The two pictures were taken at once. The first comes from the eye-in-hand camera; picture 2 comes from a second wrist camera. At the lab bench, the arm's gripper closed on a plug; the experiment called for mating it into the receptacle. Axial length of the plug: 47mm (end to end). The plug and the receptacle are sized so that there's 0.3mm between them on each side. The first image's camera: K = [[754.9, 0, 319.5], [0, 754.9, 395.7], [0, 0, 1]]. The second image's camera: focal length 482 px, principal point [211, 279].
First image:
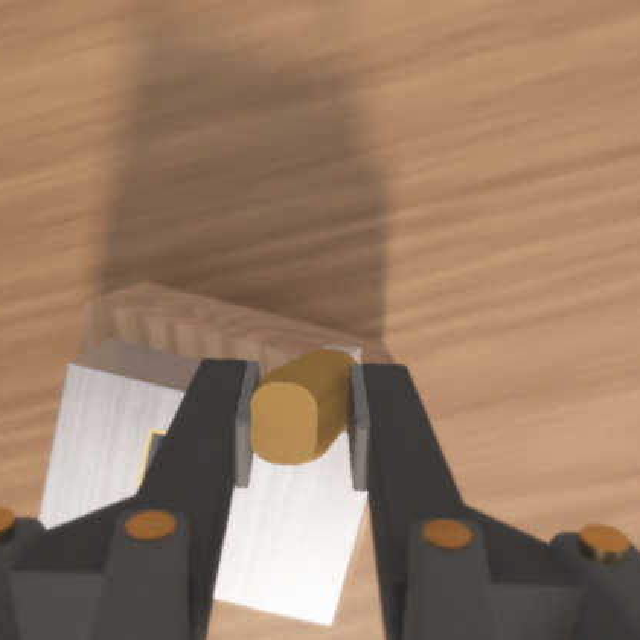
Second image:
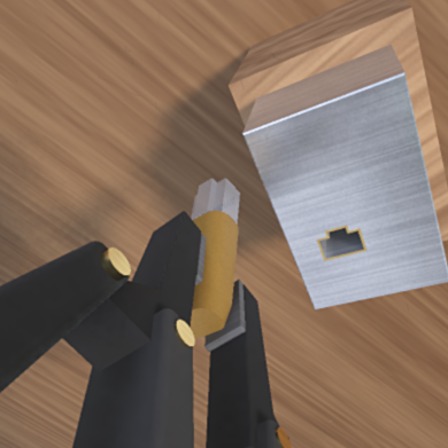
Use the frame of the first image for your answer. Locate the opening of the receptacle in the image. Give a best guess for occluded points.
[163, 463]

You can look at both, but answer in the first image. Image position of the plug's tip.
[342, 375]

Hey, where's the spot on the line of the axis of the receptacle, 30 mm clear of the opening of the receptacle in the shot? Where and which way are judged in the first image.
[129, 518]

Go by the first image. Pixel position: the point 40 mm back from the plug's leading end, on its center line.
[295, 414]

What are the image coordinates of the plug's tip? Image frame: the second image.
[217, 193]

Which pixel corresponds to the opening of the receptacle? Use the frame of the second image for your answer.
[341, 245]

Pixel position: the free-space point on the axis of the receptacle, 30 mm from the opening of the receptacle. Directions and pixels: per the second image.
[343, 305]

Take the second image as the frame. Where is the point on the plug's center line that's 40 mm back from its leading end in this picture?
[202, 298]

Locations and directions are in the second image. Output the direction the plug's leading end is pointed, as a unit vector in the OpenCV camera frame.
[0.10, -0.75, 0.66]

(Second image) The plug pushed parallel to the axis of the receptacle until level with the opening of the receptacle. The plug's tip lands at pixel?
[220, 186]

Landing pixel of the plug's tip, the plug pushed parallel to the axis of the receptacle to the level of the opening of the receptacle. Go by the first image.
[341, 370]

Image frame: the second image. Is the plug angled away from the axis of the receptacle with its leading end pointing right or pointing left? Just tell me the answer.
left

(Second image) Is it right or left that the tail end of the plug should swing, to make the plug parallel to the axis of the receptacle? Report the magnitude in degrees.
left, 6°

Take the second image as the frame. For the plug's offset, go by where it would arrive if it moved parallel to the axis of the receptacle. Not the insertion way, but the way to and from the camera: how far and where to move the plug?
14.4 mm farther from the camera

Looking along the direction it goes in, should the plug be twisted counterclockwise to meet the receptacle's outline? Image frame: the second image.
No.

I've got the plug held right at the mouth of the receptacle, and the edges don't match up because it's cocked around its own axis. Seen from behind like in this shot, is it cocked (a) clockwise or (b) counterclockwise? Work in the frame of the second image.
b

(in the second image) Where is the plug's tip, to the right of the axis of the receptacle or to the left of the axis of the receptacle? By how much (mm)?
left, 39.2 mm

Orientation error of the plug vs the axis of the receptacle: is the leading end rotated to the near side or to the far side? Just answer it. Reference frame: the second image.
near side

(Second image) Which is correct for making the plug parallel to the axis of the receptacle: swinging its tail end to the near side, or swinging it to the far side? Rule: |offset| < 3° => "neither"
near side
